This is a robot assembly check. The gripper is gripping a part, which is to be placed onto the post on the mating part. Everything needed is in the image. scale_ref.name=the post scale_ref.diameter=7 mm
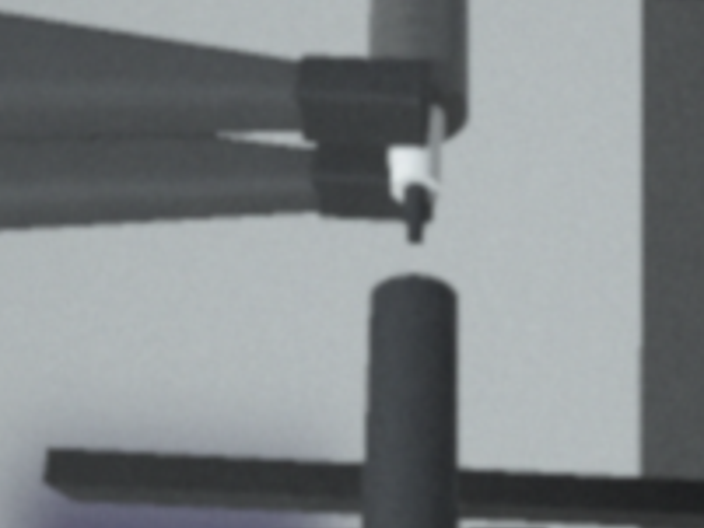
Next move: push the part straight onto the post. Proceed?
Yes. It's lined up and straight, so slide it straight on.
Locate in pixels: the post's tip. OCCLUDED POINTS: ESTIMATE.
(415, 240)
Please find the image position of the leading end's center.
(414, 295)
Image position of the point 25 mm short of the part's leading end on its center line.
(411, 483)
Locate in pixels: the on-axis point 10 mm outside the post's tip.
(413, 308)
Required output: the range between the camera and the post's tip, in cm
16.3 cm
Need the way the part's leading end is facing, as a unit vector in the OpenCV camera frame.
[-0.02, -0.87, 0.50]
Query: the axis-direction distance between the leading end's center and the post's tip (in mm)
8.1 mm
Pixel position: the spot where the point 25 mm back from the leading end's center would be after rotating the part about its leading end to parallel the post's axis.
(411, 483)
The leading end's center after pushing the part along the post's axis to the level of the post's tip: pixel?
(415, 240)
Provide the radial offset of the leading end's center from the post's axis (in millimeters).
0.0 mm
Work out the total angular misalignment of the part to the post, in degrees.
0.0°
